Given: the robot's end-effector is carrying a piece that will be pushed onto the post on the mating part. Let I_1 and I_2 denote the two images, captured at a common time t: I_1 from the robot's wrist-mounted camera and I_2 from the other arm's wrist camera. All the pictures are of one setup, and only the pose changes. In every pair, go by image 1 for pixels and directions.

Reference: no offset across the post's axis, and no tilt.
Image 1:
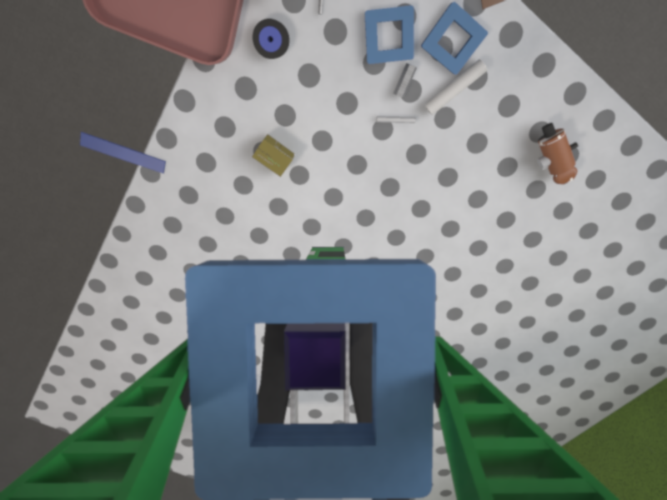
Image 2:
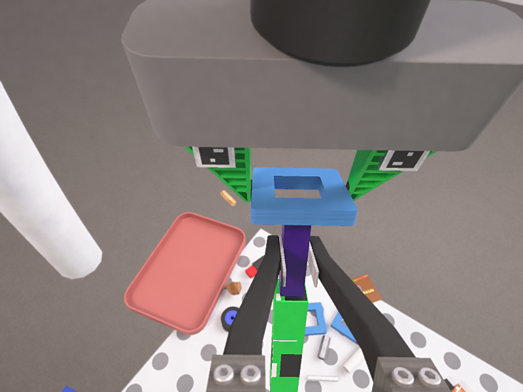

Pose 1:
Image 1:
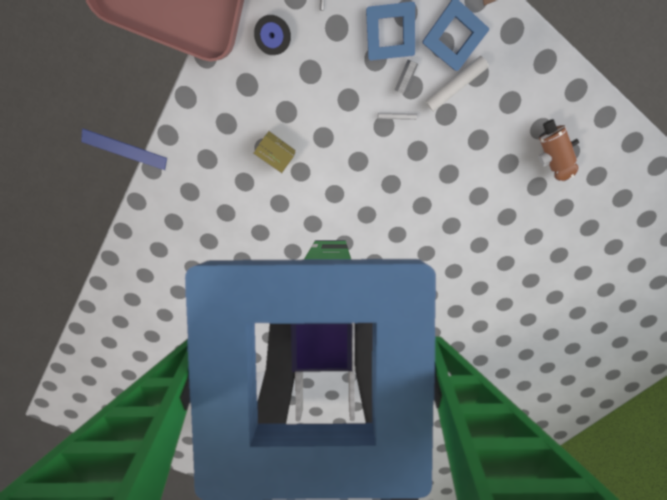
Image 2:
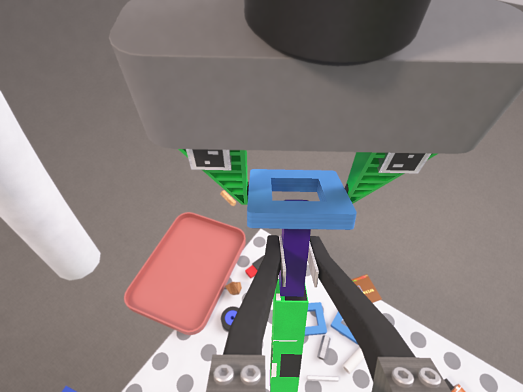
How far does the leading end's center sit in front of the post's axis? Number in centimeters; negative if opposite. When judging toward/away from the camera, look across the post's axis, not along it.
-0.44
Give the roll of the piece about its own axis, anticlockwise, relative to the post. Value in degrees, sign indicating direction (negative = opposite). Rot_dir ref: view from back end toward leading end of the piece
0

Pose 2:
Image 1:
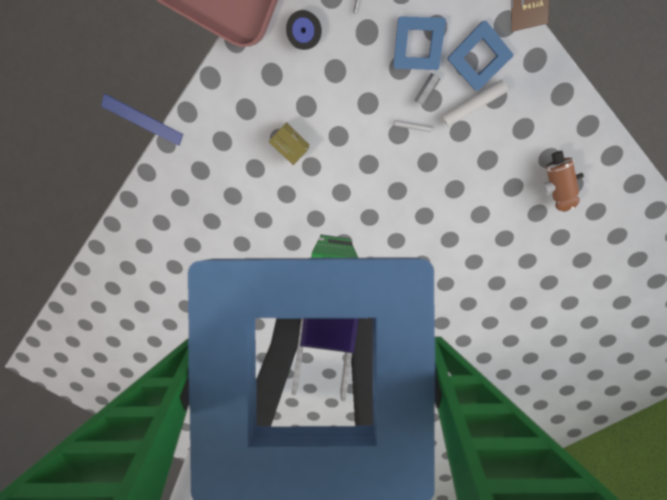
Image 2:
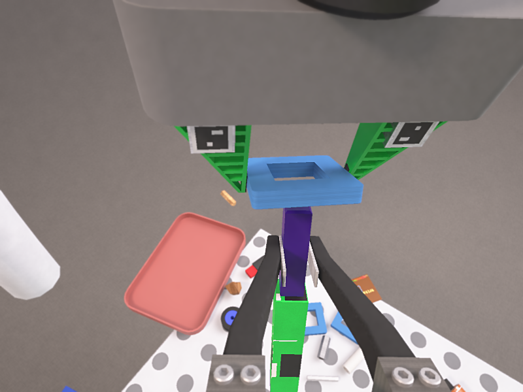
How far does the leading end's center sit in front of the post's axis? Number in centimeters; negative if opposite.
-0.56
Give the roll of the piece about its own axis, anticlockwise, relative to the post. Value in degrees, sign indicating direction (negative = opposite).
+8

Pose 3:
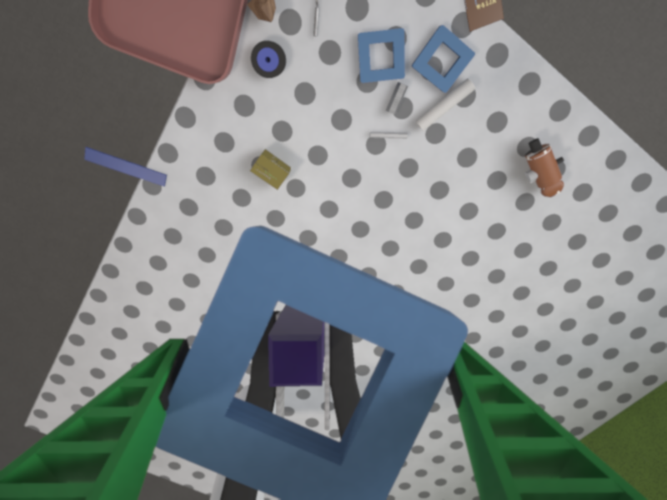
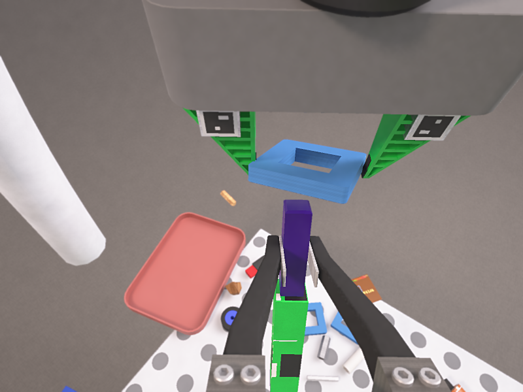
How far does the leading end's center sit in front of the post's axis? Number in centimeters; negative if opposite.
+0.61
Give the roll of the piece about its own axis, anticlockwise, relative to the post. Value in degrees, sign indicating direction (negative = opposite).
-25
